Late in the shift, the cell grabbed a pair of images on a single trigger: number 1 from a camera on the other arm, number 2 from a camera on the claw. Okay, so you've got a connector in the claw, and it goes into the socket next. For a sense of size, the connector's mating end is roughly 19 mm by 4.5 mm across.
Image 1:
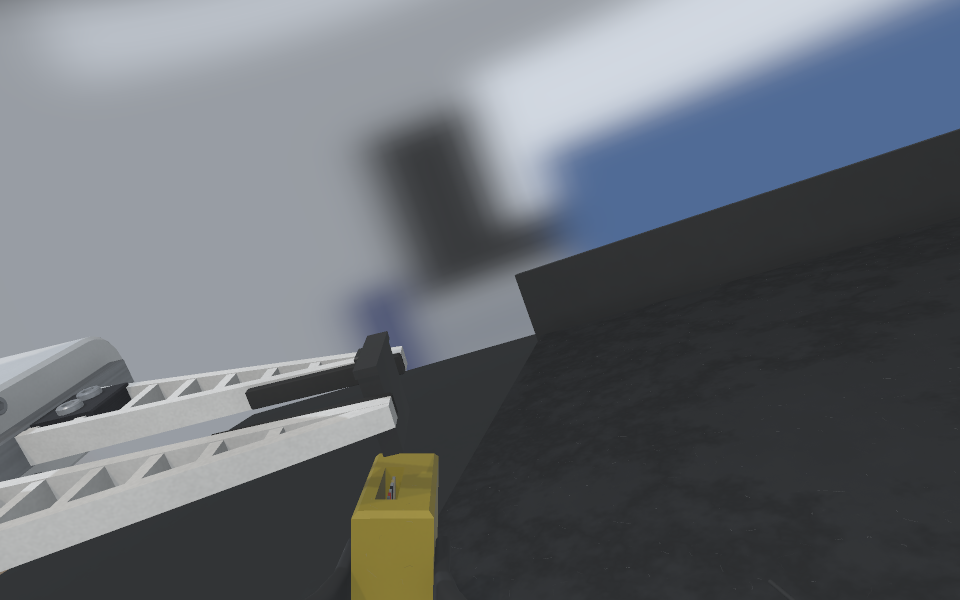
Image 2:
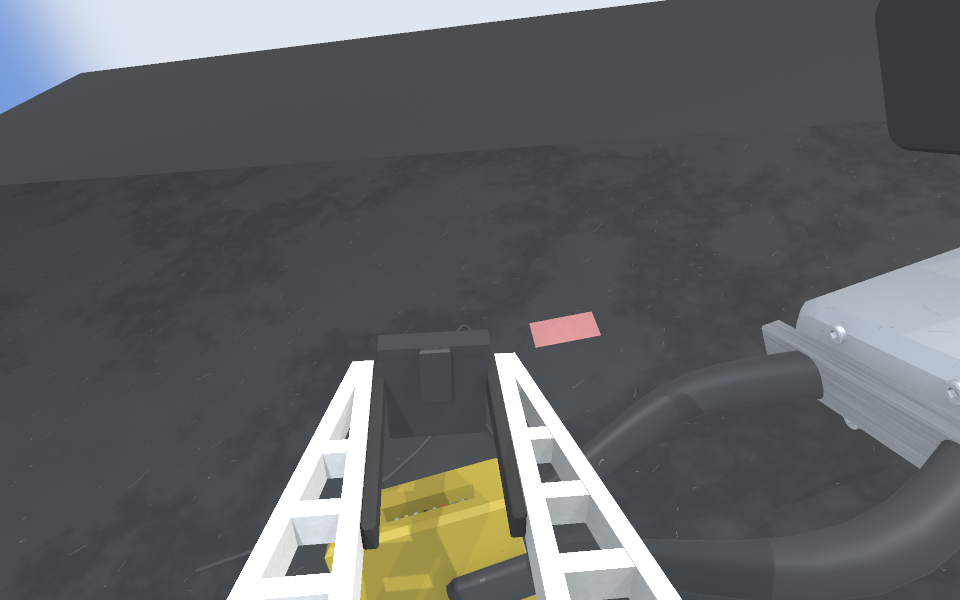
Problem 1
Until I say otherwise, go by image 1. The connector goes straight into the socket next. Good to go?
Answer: No. Swing the connector's back end 16° right and 12° away from the camera, pivoting on its leading end. Move the connector 2 mm left and 6 mm away from the camera. Then slide it straight in.
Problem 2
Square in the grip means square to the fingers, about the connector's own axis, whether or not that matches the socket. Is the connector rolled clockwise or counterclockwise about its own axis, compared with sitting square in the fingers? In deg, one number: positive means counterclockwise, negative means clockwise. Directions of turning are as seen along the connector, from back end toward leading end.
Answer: 0
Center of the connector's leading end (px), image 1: [397, 432]
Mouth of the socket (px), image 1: [390, 482]
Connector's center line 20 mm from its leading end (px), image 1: [373, 356]
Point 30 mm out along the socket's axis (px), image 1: [391, 362]
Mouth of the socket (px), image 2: [427, 503]
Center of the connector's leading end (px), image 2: [437, 428]
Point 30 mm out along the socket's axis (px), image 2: [385, 372]
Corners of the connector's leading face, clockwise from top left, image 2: [390, 424], [483, 418], [485, 433], [389, 439]
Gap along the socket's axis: 14 mm
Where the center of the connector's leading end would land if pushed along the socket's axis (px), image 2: [456, 489]
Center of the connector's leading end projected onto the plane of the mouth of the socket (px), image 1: [397, 492]
